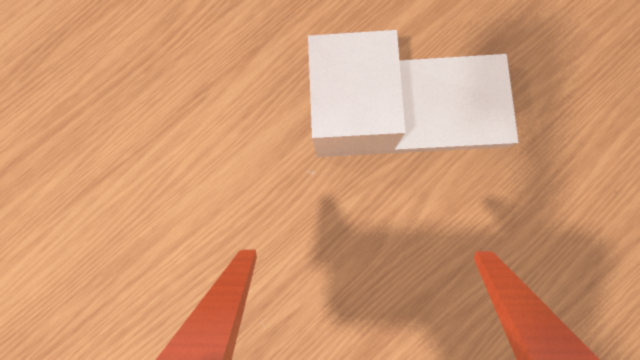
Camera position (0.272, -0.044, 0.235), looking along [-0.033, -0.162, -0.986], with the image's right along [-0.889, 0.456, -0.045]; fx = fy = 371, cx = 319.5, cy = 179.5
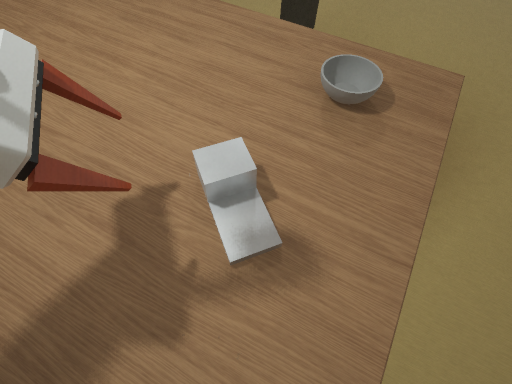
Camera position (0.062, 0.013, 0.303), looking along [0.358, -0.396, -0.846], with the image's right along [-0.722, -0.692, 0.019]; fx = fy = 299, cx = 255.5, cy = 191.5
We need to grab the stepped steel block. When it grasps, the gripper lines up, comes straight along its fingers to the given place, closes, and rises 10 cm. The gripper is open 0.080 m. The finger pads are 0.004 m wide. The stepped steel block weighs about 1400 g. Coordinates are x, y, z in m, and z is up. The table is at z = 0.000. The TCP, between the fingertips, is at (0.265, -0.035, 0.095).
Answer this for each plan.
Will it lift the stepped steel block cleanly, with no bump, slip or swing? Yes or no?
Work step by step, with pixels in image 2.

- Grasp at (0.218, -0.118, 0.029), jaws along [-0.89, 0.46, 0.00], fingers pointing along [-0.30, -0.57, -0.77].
Open fingertips: (222, 144) and (242, 198)
Their height above the table: 0.029 m
Way in: clear.
The fingers overlap it by 0.025 m from their tips.
Width at the pads: 0.048 m
Once gripped, the pads press on it head-on.
Weight: about 1400 g
Center of mass: (230, 185)
The pads can hold that.
Answer: Yes
